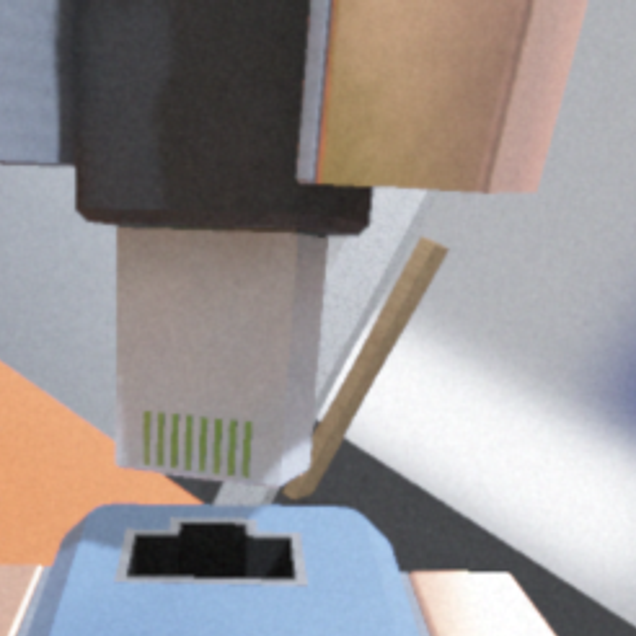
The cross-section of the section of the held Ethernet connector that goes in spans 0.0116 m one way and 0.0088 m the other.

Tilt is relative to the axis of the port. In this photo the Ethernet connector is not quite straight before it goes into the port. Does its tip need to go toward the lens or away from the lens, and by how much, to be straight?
Away from the lens, 11°

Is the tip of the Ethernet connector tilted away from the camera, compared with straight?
No

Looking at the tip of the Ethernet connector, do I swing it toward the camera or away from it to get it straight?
Away

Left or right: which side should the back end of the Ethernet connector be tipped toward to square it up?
Left

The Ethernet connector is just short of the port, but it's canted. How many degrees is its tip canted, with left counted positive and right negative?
+2°

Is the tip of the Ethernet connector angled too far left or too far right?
Too far left
